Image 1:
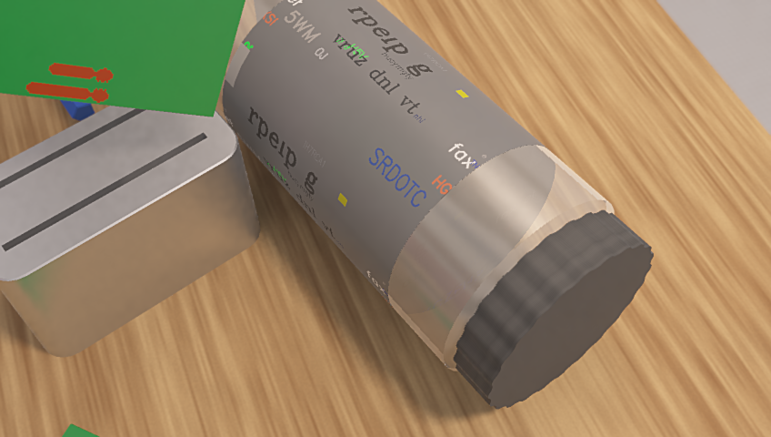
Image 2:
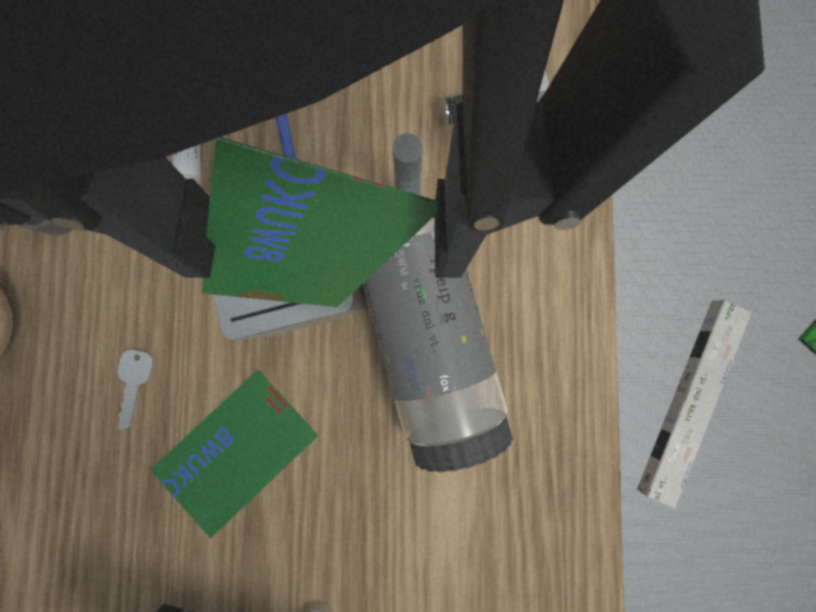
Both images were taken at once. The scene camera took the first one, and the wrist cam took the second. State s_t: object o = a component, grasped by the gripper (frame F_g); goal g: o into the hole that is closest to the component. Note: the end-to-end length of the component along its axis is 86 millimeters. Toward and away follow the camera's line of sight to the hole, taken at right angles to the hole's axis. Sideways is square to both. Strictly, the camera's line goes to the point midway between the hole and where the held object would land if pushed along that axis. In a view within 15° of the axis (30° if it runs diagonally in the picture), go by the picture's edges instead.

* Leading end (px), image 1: x=97, y=103
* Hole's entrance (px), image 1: x=108, y=189
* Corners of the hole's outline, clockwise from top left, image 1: x=2, y=245, x=202, y=132, x=207, y=137, x=6, y=251
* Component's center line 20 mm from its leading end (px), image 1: x=115, y=19
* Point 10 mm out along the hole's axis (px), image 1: x=96, y=164
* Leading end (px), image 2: x=275, y=300
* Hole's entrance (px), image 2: x=284, y=306
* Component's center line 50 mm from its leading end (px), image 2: x=307, y=246
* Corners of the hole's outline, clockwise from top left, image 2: x=230, y=318, x=337, y=290, x=338, y=294, x=231, y=322
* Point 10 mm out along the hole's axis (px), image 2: x=277, y=304
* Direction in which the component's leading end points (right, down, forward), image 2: [-0.49, 0.32, 0.81]
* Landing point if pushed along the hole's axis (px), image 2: x=295, y=304
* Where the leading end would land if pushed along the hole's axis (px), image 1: x=129, y=179
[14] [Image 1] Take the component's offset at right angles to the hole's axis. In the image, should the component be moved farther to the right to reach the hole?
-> No
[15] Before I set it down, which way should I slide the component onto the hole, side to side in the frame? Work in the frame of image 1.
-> Left
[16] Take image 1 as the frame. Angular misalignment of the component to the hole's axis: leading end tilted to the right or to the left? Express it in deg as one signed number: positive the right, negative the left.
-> -31.1
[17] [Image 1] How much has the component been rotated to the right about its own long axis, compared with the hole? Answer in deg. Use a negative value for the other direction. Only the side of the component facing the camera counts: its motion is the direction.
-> -14.8
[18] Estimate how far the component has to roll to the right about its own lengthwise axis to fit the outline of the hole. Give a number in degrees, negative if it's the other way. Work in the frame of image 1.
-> 14.8
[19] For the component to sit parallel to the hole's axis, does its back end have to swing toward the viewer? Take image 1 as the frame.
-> Yes
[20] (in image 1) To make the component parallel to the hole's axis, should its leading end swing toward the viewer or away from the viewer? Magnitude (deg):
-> Away, 15.0°
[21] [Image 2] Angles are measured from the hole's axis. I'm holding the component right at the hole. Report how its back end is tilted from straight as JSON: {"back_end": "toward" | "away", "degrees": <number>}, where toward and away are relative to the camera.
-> {"back_end": "toward", "degrees": 27.9}
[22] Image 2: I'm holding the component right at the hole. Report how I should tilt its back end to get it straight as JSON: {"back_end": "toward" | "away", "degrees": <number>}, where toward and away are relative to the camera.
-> {"back_end": "away", "degrees": 27.9}
